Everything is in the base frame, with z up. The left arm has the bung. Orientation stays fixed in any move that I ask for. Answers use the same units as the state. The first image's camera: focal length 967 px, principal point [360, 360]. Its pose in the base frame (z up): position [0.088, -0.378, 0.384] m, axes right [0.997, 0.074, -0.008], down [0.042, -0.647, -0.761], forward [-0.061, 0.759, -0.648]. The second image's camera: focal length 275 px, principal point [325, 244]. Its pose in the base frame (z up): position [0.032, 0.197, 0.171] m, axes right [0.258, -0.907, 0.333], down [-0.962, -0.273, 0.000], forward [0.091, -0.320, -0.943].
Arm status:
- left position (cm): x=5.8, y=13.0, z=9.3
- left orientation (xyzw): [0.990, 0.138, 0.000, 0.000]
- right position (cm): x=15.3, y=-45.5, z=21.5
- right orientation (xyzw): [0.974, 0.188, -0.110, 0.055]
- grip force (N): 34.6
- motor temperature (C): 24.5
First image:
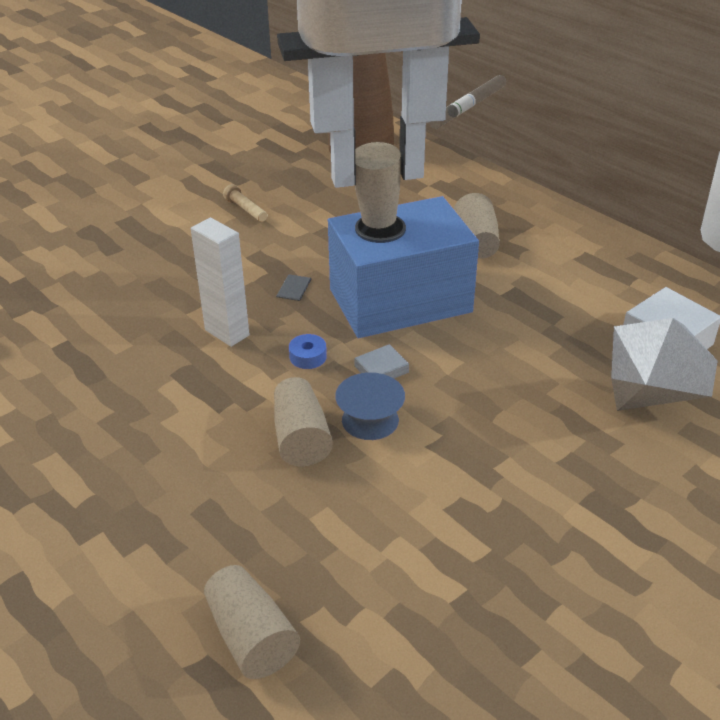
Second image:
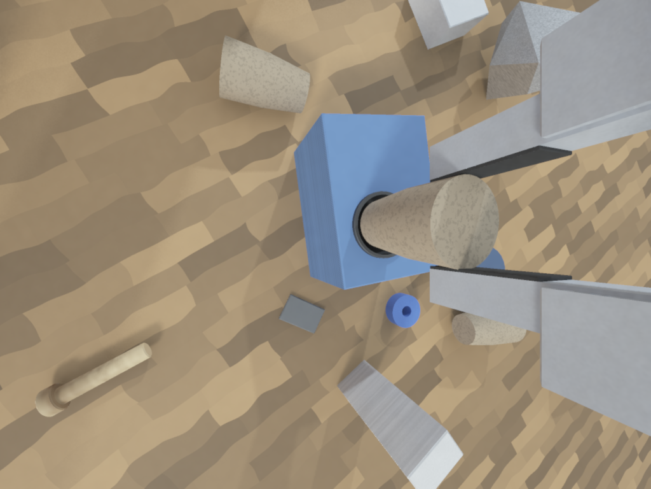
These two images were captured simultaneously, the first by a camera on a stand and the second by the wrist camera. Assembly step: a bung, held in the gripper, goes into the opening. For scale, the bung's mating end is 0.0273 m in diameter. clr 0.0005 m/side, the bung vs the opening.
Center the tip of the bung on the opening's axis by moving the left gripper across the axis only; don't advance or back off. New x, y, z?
x=5.9, y=12.6, z=9.3
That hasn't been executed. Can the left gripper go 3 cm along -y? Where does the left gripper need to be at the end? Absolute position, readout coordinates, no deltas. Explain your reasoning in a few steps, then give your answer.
Now at x=5.8, y=13.0, z=9.3
Move by x=0.0, y=-3.0, z=0.0
x: 5.8 + 0.0 = 5.8
y: 13.0 - 3.0 = 10.0
z: 9.3 + 0.0 = 9.3
So: x=5.8, y=10.0, z=9.3
